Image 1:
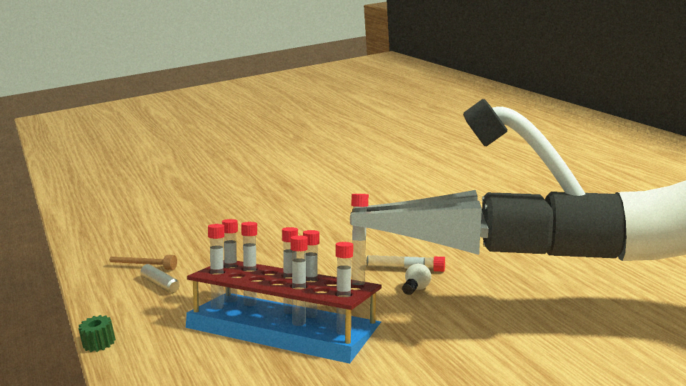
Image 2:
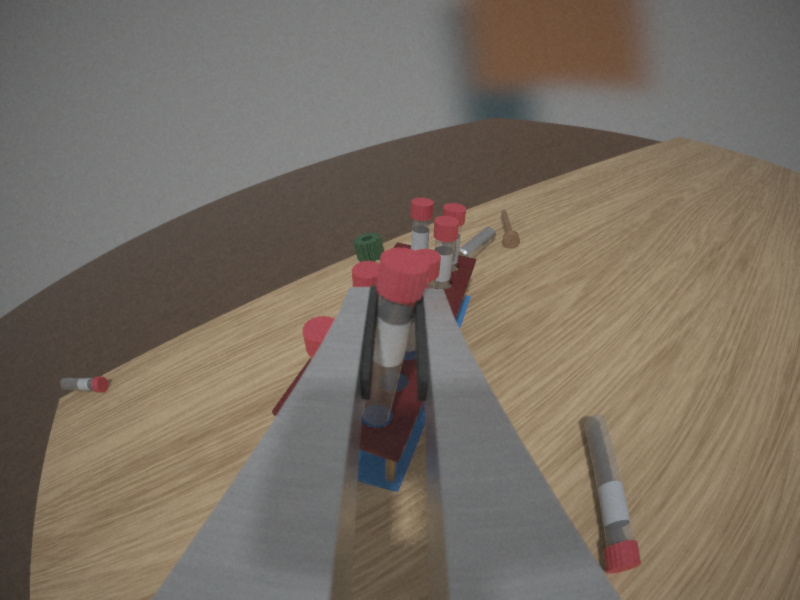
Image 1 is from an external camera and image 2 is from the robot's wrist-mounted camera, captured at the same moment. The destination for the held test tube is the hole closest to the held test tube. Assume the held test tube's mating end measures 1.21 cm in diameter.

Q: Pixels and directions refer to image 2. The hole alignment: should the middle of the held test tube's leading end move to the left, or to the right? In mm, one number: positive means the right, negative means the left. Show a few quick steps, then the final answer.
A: Tip at (375, 415), hole at (376, 412)
Gap along the axis ≈ 2.7 mm
Pushed straight in, it lands at (375, 418)
Its miss has a component of 1.0 px to the left
Scale that way ≈ 2.22 px/mm
Offset = 1.0 / 2.22 = 0.5 mm
Answer: +0.5
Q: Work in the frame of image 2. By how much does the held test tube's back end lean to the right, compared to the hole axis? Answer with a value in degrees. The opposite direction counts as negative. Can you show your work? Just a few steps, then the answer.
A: Tip at (375, 415)
50 mm back along its center line: (391, 334)
If it were straight, that would be at (372, 333)
The difference has a component of 18.9 px to the right
At about 2.89 px/mm, that's 18.9 / 2.89 = 6.5 mm
Its back end leans asin(6.5 / 50) = 7° that way, so its tip points to the left
Answer: +7
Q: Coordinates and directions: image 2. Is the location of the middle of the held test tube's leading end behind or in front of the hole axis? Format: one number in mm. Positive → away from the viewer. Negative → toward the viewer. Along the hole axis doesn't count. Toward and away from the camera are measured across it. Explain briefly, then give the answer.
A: Image 2: tip at (375, 415), hole at (376, 412)
Image 1: tip at (358, 284), hole at (354, 286)
Let g be the gap along the axis, d the offset away from image 2's camera, and s the offset to the right in image 2
s ≈ -0.4 mm
In image 2 it looks -1.1 mm out along the axis: 0.57 g + 0.82 d = -1.1
In image 1 it looks 2.4 mm out along the axis: 0.95 g + 0.32 s = 2.4
Solving: g = 2.7 mm, d = -3.2 mm
Answer: -3.2
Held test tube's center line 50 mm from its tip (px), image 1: (359, 228)
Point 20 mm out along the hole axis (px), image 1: (354, 265)
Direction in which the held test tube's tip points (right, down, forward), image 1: [-0.02, 1.00, 0.07]
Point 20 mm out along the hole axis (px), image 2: (375, 385)
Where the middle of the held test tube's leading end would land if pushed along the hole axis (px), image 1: (358, 286)
